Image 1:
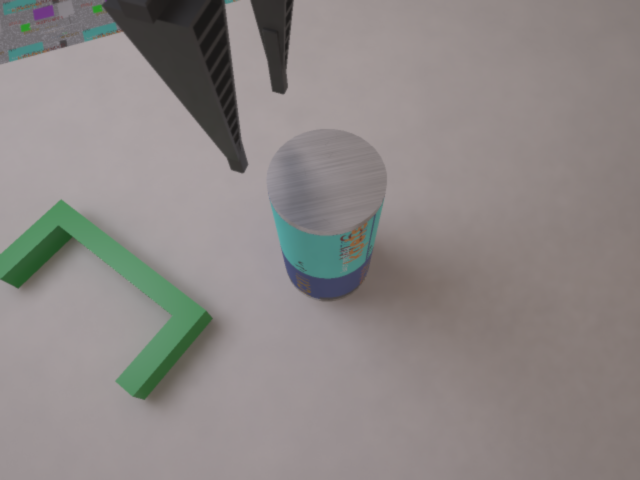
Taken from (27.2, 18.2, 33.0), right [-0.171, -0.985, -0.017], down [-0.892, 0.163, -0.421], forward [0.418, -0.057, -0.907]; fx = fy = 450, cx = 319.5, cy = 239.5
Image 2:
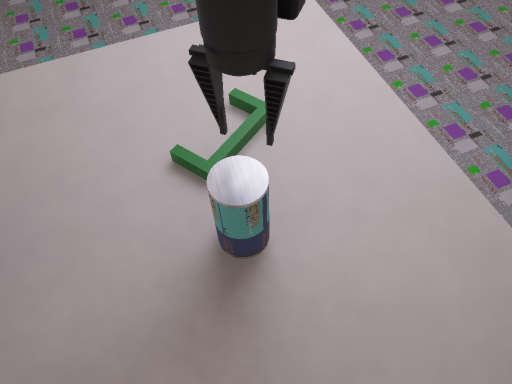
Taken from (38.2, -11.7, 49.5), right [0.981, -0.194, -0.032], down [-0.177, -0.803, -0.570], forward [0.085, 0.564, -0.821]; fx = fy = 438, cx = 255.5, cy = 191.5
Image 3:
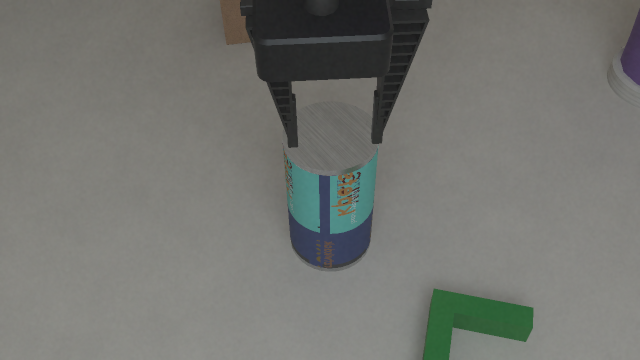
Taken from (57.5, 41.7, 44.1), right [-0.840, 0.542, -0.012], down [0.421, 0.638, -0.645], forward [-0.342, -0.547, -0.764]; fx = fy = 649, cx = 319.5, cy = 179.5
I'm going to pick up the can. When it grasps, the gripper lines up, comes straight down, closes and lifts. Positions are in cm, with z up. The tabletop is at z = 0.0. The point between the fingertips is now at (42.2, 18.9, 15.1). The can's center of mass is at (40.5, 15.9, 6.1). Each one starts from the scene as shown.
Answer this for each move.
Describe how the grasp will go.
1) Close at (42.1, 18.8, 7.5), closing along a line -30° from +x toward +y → It slips out as the fingers close.
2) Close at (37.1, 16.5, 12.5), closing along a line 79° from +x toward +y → The fingers miss it, and close on air.
